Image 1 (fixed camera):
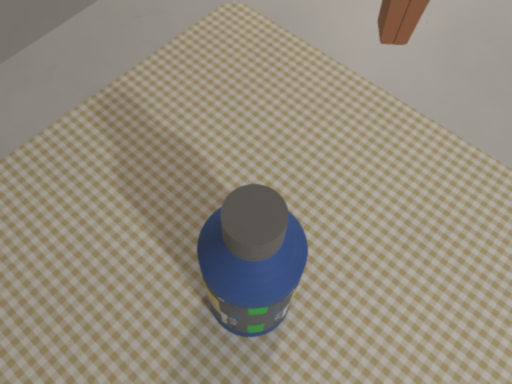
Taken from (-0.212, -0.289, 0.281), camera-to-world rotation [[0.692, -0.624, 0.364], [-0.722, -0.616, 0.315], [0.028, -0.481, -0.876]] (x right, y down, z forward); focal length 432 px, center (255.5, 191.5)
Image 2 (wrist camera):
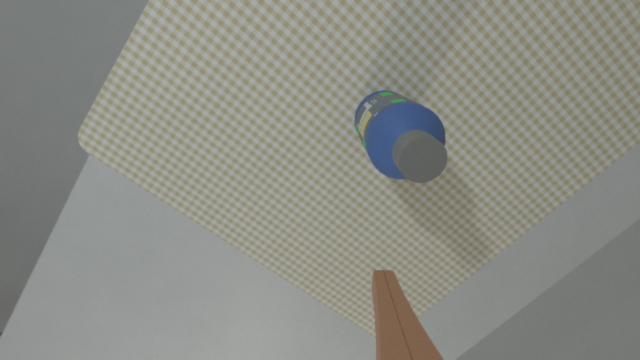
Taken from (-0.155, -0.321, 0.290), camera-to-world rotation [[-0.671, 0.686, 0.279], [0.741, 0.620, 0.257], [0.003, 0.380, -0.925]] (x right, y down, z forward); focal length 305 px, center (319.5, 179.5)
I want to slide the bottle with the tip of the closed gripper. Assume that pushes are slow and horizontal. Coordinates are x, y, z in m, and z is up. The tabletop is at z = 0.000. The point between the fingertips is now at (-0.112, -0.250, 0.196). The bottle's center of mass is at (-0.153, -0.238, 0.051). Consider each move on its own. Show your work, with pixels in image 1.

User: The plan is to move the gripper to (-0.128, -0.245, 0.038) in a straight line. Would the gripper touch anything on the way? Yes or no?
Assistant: Path of the gripper's tip: (390, 35) to (289, 255)
Height above the table: 0.196 m to 0.038 m
After 0.112 m, a finger hits the bottle at (299, 224).
Answer: Yes

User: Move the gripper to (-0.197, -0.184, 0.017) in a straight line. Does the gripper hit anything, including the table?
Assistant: Path of the gripper's tip: (390, 35) to (138, 277)
Height above the table: 0.196 m to 0.017 m
After 0.087 m, a finger hits the bottle at (243, 186).
Answer: Yes
